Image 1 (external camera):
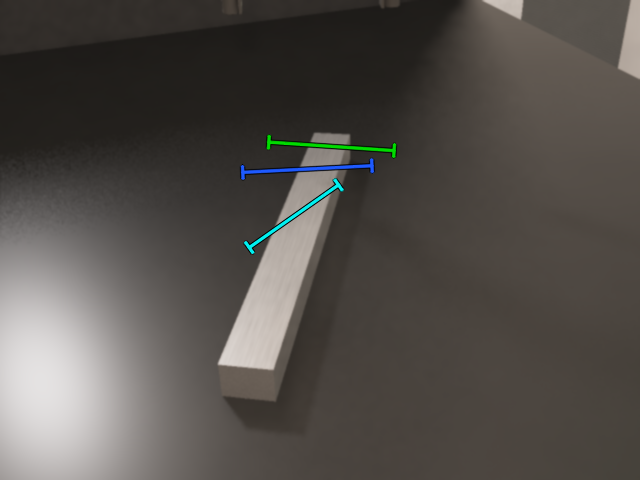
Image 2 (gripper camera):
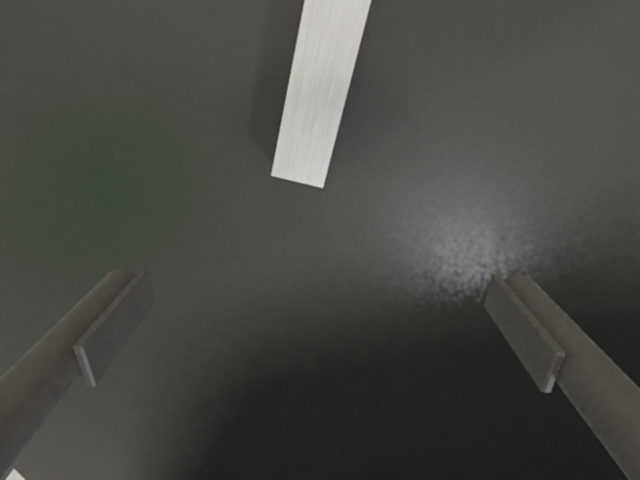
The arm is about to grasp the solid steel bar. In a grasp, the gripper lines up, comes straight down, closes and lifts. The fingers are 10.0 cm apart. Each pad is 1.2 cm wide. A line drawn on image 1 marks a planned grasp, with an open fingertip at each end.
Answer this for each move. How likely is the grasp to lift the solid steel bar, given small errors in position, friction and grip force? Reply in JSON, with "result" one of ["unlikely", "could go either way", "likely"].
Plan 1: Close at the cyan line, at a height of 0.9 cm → {"result": "unlikely"}
